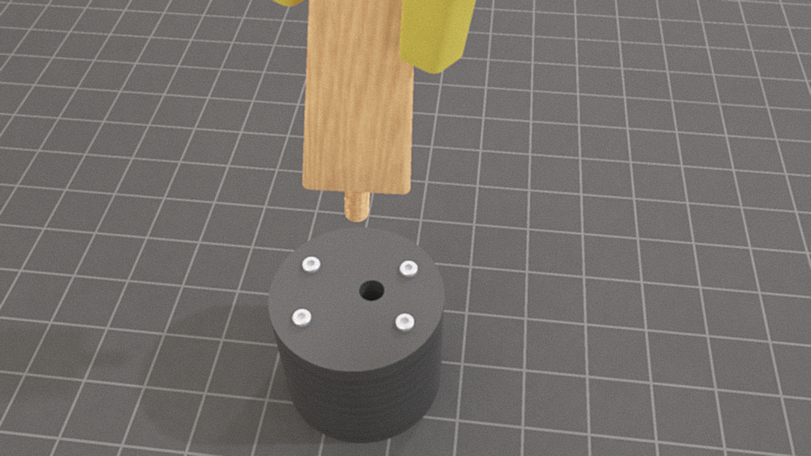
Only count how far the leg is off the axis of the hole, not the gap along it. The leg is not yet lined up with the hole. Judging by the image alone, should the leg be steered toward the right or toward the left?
Toward the right
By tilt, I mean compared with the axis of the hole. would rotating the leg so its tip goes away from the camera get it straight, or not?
no
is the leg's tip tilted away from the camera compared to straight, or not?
yes
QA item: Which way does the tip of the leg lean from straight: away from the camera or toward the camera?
The tip leans 4° away from the camera.
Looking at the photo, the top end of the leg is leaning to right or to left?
right
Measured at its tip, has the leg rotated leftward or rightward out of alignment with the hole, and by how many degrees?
Leftward, 4°
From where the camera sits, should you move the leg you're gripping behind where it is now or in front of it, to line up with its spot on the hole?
In front
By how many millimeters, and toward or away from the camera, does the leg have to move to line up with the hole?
2.8 mm toward the camera.
